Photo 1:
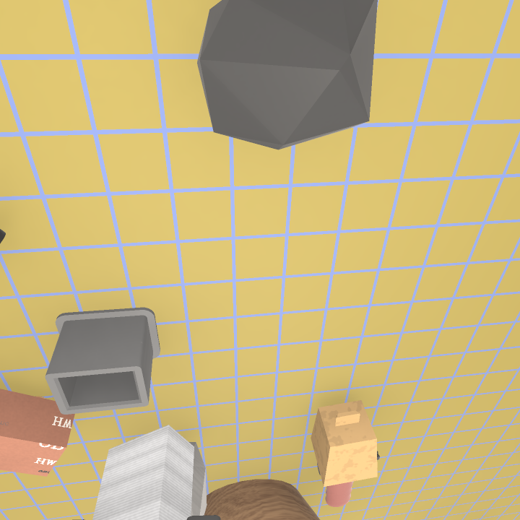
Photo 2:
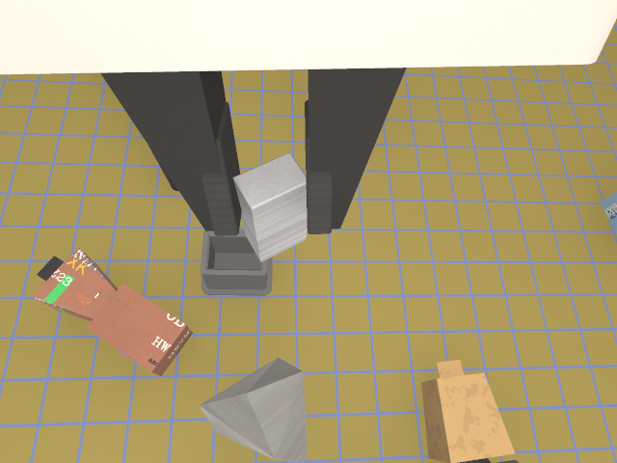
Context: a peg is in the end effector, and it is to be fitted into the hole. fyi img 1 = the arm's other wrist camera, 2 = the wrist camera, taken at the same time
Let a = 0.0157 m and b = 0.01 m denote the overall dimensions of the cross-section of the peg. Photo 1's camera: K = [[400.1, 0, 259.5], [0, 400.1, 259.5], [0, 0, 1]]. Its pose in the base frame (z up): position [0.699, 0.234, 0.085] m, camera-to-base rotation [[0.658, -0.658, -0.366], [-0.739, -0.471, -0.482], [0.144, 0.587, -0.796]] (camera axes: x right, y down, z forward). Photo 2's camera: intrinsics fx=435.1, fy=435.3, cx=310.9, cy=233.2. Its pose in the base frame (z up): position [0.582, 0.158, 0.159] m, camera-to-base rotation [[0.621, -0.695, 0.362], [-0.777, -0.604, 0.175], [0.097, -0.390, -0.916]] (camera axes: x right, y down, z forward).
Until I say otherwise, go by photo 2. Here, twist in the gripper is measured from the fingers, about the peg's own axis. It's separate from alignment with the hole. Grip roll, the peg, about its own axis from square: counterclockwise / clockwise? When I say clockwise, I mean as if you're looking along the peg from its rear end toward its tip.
Counterclockwise
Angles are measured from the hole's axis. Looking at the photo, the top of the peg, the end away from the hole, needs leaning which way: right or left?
right
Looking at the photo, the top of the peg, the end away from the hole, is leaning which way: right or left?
left
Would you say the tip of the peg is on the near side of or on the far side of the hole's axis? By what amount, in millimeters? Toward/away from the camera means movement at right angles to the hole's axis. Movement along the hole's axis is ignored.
2.3 mm to the near side
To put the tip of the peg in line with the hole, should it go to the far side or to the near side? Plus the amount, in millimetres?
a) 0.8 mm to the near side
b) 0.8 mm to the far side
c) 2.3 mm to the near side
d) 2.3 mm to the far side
d
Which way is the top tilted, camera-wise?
Away from the camera.
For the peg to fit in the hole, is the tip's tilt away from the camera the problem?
No
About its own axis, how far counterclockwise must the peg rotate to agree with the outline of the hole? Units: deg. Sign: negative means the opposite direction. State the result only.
-29
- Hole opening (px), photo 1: [99, 391]
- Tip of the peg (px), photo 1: [152, 446]
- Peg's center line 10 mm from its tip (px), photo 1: [146, 492]
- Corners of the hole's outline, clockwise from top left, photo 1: [56, 379], [132, 372], [139, 401], [68, 408]
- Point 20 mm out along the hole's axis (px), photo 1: [83, 472]
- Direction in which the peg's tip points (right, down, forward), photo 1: [-0.09, -0.56, 0.82]
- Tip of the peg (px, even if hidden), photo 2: [276, 238]
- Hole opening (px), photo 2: [234, 251]
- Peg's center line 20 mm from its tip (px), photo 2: [273, 207]
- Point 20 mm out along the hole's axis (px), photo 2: [230, 228]
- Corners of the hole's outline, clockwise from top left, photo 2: [210, 235], [260, 236], [259, 268], [207, 267]
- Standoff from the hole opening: 15.4 mm
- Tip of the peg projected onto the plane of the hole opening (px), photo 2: [275, 255]
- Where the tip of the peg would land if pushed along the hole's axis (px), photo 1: [156, 388]
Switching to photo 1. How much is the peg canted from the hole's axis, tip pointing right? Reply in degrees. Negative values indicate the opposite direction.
4
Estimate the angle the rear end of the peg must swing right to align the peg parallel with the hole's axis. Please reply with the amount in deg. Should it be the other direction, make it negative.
4
